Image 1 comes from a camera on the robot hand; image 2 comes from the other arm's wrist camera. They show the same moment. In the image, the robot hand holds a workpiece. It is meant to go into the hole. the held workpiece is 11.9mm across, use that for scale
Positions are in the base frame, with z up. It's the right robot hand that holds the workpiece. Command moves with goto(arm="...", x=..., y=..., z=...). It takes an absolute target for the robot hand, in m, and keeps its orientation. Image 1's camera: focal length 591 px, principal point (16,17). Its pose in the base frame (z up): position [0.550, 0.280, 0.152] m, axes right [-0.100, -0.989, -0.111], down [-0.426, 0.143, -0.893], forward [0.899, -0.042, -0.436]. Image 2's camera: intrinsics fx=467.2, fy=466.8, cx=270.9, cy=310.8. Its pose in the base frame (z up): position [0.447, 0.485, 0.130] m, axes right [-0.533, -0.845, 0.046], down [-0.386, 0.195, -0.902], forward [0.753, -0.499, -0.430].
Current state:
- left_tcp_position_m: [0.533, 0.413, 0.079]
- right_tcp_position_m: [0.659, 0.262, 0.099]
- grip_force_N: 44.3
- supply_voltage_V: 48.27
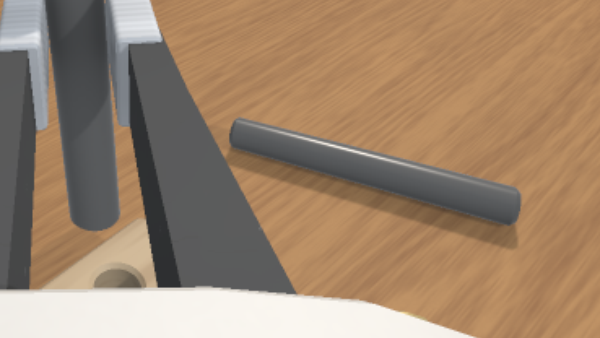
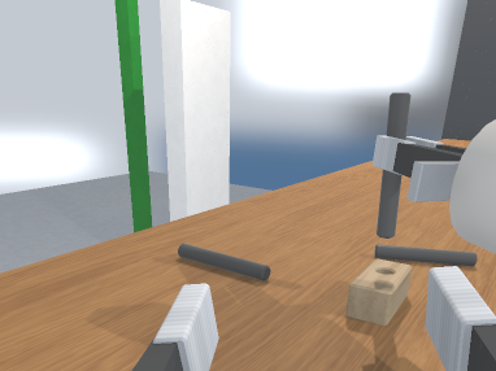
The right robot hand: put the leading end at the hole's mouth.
goto(arm="right", x=0.659, y=0.258, z=0.075)
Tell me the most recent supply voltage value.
48.27 V
